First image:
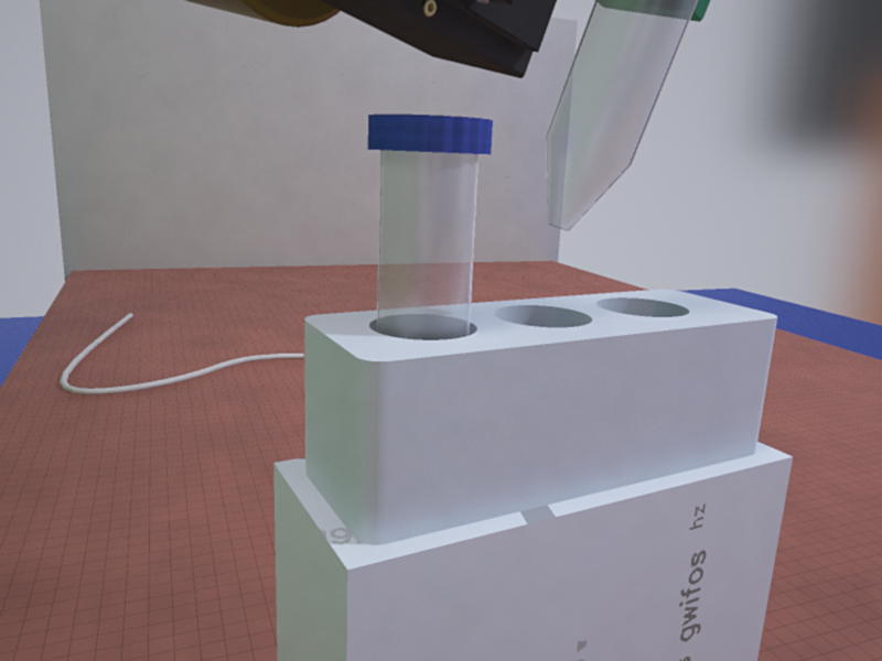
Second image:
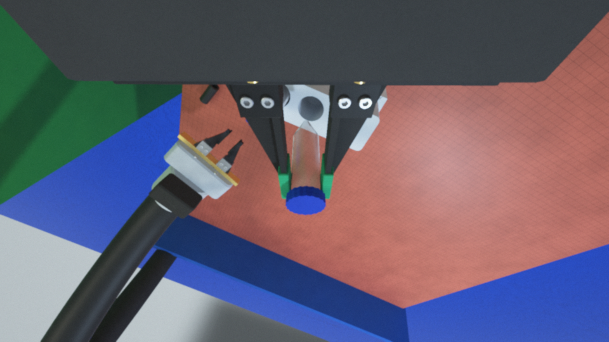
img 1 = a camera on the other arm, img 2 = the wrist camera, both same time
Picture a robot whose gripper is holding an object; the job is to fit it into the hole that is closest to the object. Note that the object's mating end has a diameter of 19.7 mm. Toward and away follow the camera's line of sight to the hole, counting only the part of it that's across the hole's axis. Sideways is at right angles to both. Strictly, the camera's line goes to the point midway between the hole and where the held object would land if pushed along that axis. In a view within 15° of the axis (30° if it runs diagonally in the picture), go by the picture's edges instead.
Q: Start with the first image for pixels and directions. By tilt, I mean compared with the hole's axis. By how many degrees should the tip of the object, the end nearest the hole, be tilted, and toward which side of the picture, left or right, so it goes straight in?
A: 17° to the right

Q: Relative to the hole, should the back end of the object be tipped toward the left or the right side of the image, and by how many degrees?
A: Toward the left side, 17 degrees

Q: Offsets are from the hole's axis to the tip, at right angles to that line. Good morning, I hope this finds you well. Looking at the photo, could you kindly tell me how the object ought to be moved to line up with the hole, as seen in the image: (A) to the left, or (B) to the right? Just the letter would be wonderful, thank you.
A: A

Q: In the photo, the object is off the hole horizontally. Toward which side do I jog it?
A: The left side
